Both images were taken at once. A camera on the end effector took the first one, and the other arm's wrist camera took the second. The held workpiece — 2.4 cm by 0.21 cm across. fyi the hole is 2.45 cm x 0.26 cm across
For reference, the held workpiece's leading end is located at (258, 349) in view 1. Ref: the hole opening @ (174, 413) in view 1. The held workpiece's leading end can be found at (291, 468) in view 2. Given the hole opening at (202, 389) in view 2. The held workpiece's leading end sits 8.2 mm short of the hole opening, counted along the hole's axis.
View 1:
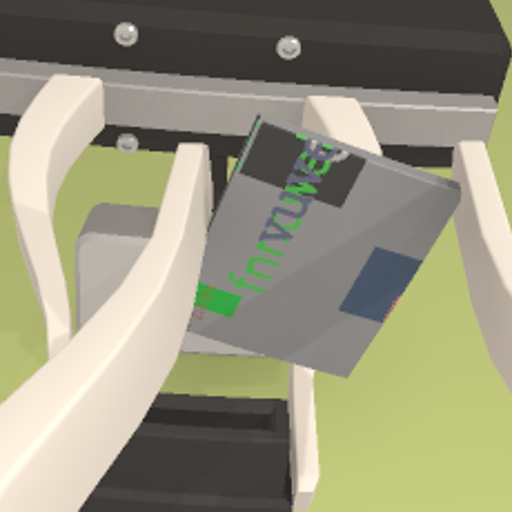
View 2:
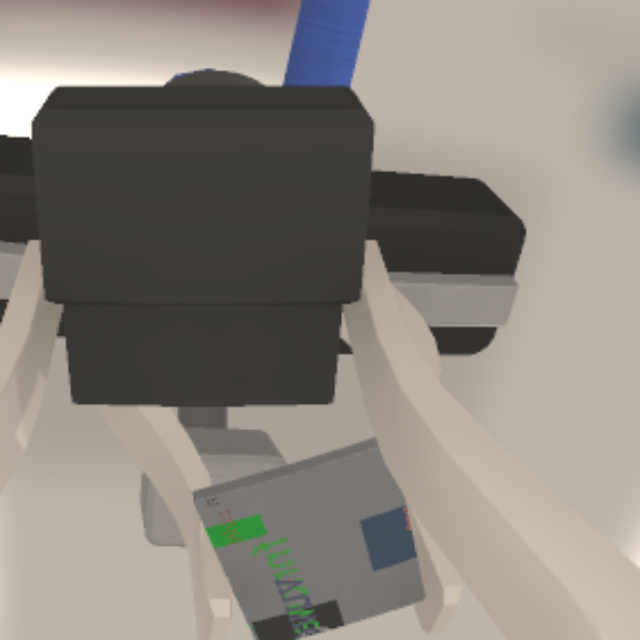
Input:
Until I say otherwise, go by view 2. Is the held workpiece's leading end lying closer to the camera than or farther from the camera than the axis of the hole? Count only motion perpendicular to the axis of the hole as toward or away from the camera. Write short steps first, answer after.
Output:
View 2: leading end at (291, 468), hole at (202, 389)
View 1: leading end at (258, 349), hole at (174, 413)
Let g be the gap along the axis, d the offset away from view 2's camera, and s the offset to the right in view 2
s ≈ 10.6 mm
In view 2 it looks 9.6 mm out along the axis: 0.8 g - 0.6 d + 0.04 s = 9.6
In view 1 it looks 8.5 mm out along the axis: 0.6 g - 0.8 d + 0.01 s = 8.5
Solving: g = 8.2 mm, d = -4.3 mm
Final answer: closer
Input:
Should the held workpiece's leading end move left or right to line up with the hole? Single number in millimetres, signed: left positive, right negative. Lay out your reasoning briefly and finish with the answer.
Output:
Leading end at (291, 468), hole at (202, 389)
Gap along the axis ≈ 8.2 mm
Pushed straight in, it lands at (295, 414)
Its miss has a component of 94.2 px right
Scale that way ≈ 8.86 px/mm
Offset = 94.2 / 8.86 = 10.6 mm
Final answer: +10.6
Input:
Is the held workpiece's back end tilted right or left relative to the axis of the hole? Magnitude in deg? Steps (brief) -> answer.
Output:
Leading end at (291, 468)
30 mm back along its center line: (339, 613)
If it were straight, that would be at (277, 619)
The difference has a component of 61.0 px right
At about 7.24 px/mm, that's 61.0 / 7.24 = 8.4 mm
Its back end leans asin(8.4 / 30) = 16° that way, so its leading end points left
Final answer: right, 16°
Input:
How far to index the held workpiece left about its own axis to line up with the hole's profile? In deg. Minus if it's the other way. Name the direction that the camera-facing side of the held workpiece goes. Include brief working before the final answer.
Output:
Across its leading end, its midline runs from (192, 495) to (390, 436)
Matched to the hole, that would run from (192, 490) to (392, 442)
So it's rolled about 5° right
Final answer: +5
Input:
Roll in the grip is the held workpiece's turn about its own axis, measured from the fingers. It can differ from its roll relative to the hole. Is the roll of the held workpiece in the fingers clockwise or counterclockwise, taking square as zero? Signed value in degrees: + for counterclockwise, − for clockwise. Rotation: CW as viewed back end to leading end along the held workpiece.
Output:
+1
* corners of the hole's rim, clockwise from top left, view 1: (81, 396), (270, 410), (271, 426), (78, 412)
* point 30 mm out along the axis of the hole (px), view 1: (175, 241)
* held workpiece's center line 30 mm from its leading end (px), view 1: (356, 168)
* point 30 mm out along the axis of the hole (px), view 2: (202, 558)
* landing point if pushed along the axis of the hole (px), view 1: (254, 388)
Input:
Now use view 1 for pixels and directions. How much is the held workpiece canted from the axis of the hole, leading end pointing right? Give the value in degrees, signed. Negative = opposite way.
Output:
-16
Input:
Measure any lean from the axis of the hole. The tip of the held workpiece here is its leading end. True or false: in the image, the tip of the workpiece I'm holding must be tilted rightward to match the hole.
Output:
True
